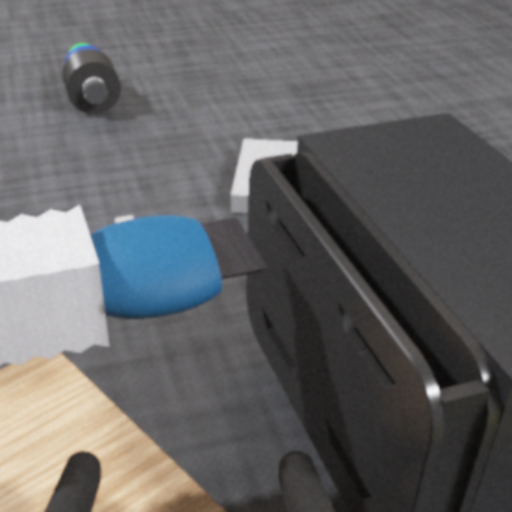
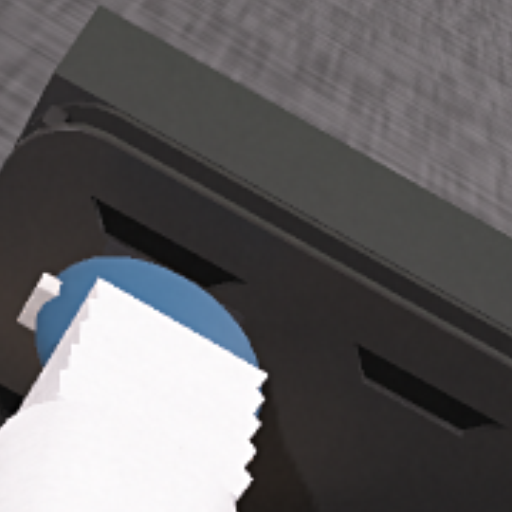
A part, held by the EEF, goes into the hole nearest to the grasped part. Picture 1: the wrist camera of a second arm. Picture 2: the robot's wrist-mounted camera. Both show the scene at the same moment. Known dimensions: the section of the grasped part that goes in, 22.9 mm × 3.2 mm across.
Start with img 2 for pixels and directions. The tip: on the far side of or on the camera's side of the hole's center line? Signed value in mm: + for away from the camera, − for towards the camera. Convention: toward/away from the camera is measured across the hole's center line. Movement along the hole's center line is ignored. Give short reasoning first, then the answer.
Img 2: tip at x=171, y=285, hole at x=161, y=252
Img 1: tip at x=251, y=246, hole at x=283, y=234
Let g be the gap along the axis, d the offset away from img 2's camera, and s the offset to the right in img 2
s ≈ 2.9 mm
In img 2 it looks 4.0 mm out along the axis: 0.38 g + 0.93 d - 0.01 s = 4.0
In img 1 it looks 8.3 mm out along the axis: 0.95 g + 0.13 d - 0.3 s = 8.3
Solving: g = 9.6 mm, d = 0.4 mm
Answer: 0.4
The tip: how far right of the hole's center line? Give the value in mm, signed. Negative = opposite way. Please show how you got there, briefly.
Tip at x=171, y=285, hole at x=161, y=252
Gap along the axis ≈ 9.6 mm
Pushed straight in, it lands at x=179, y=261
Its miss has a component of 19.3 px right
Scale that way ≈ 6.59 px/mm
Offset = 19.3 / 6.59 = 2.9 mm
Answer: 2.9
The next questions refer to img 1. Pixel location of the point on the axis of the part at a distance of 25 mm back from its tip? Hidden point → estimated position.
x=152, y=264
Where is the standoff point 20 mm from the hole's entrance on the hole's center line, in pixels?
x=207, y=248
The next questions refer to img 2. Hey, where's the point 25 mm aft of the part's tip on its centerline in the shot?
x=150, y=355
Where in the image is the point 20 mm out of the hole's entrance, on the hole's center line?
x=144, y=303
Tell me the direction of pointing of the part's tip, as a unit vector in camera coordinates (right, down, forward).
[0.18, -0.43, 0.89]
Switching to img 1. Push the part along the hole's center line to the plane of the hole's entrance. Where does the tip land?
x=288, y=239
